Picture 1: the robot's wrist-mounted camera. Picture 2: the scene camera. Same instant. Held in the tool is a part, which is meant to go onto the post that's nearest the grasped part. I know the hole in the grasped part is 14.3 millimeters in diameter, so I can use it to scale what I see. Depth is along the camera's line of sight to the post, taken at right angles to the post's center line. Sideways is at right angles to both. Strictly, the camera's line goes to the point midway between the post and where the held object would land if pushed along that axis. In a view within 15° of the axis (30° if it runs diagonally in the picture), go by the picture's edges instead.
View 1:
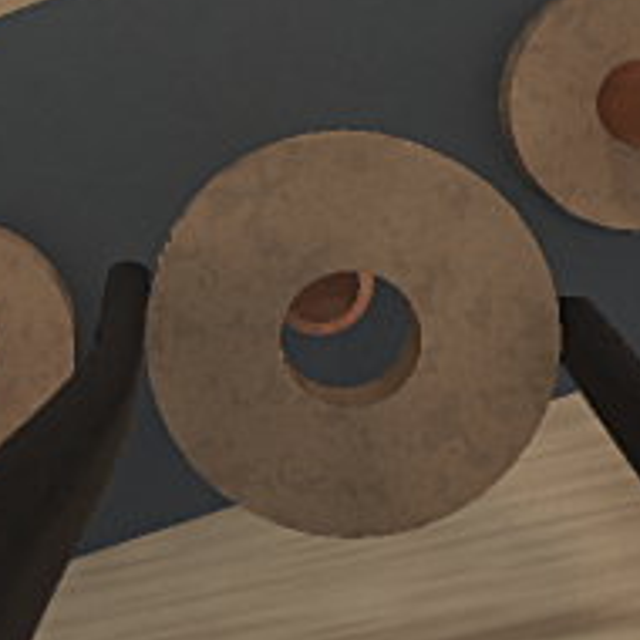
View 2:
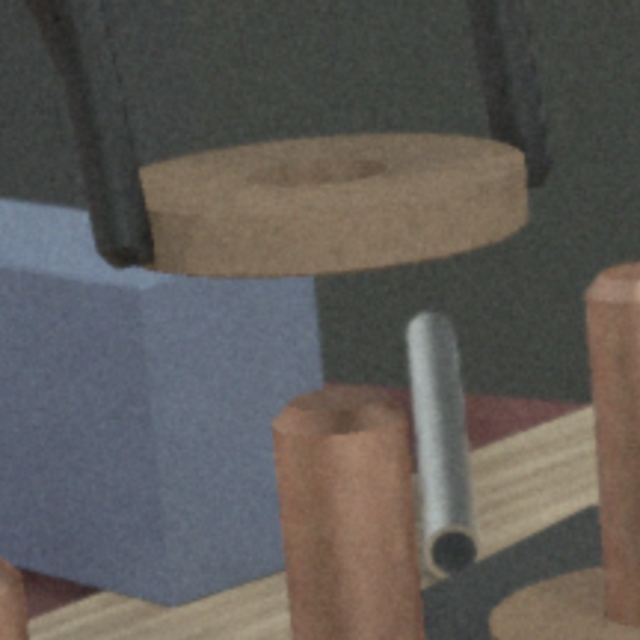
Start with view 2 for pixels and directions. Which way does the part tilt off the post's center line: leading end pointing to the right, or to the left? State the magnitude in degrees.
0°
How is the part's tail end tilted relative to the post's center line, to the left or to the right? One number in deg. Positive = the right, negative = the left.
0
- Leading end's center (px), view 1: (341, 323)
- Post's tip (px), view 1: (320, 285)
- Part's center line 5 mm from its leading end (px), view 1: (348, 336)
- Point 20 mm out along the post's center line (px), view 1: (345, 330)
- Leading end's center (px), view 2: (321, 233)
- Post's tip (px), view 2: (337, 399)
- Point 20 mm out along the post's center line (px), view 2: (319, 204)
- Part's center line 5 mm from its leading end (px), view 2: (317, 183)
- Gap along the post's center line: 17 mm
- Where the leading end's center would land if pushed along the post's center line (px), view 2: (336, 398)
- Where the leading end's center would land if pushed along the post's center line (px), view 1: (320, 285)
